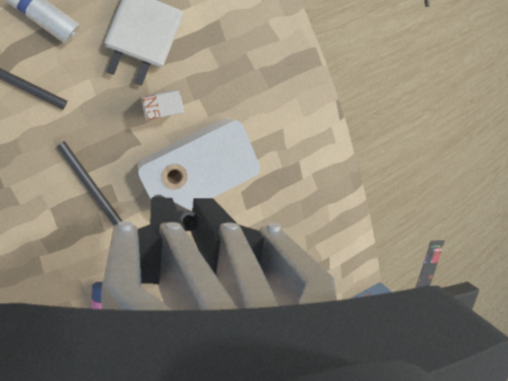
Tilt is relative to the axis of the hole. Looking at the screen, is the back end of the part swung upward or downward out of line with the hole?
upward
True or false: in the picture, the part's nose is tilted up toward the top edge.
False
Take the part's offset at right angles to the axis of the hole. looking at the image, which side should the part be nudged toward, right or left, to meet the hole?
right
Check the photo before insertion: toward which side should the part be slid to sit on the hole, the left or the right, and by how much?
The right, 14.7 mm
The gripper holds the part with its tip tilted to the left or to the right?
The tip is tilted to the left.
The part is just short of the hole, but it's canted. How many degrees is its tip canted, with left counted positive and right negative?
+4°
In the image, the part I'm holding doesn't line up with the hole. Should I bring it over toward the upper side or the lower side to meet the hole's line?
upper
